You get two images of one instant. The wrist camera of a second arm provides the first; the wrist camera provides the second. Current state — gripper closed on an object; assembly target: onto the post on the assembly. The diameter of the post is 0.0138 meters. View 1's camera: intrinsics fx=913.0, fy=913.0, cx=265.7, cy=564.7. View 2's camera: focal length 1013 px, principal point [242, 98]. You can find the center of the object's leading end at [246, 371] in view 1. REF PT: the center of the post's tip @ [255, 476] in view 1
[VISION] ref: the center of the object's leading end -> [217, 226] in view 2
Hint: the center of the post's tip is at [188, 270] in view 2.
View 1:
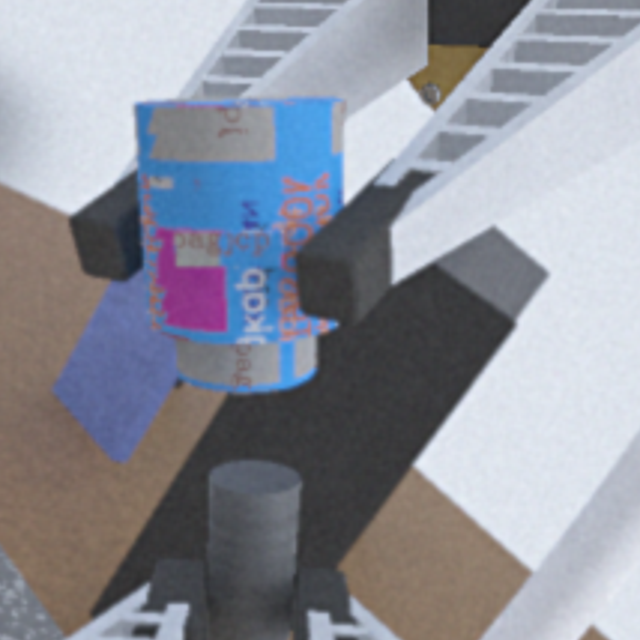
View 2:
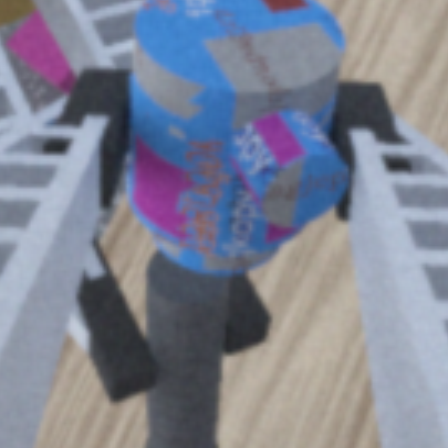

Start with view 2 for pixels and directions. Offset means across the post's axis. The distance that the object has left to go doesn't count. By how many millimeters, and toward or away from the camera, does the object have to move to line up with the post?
3.3 mm away from the camera.

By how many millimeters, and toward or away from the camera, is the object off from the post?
3.3 mm toward the camera.

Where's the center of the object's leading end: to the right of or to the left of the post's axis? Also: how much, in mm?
Right, 4.2 mm

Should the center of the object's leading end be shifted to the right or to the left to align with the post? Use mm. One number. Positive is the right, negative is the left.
-4.2

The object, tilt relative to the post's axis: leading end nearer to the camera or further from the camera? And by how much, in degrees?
Nearer, 4°

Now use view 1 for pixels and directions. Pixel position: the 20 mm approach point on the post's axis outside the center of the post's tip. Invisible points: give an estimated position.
[261, 346]

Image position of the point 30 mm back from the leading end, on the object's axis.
[240, 153]

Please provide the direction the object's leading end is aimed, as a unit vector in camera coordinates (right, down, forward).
[0.02, 0.87, 0.49]

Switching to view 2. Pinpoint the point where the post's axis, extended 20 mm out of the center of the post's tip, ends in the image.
[191, 186]

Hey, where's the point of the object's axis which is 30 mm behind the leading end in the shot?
[235, 67]

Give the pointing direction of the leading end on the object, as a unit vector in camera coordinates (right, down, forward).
[-0.10, 0.79, 0.60]

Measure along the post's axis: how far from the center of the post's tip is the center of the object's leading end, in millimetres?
14.9 mm

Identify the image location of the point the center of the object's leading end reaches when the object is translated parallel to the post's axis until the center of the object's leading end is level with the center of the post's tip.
[213, 287]

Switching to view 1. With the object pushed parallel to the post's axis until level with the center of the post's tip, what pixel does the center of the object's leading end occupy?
[242, 464]
